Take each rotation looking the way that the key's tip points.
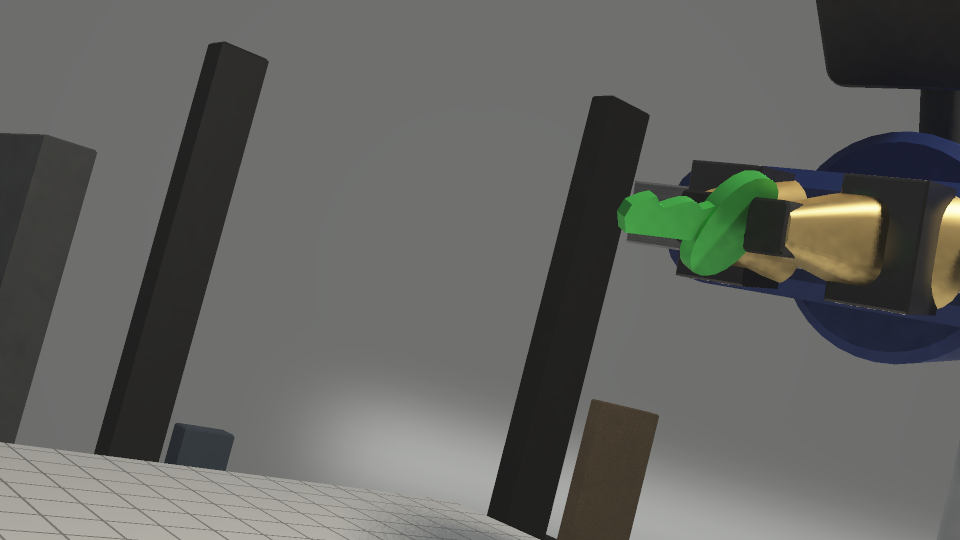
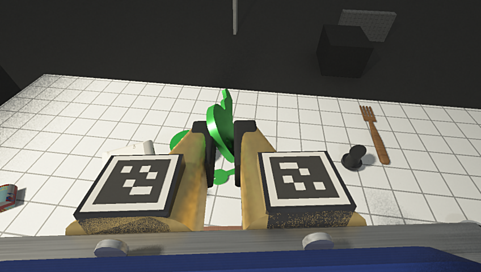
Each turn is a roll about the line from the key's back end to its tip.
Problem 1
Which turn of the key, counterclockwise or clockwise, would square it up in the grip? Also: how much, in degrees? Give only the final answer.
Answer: clockwise, 28 degrees

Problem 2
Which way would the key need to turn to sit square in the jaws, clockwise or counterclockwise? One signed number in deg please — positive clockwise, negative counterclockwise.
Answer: 28
